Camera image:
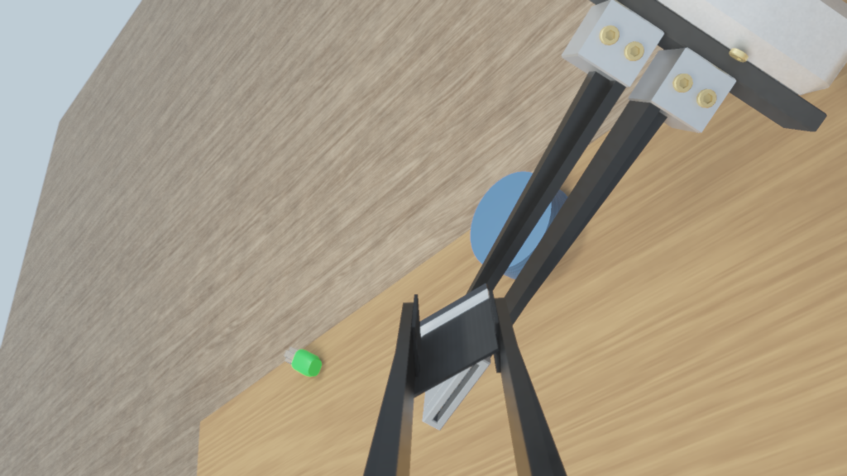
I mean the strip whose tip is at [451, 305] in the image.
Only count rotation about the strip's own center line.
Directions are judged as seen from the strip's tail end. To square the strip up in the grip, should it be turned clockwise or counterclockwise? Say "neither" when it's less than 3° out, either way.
Clockwise

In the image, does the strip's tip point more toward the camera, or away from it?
Away

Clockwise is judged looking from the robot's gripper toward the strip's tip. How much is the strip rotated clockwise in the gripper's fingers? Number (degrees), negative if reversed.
-29

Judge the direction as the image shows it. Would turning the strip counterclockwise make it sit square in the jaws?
No
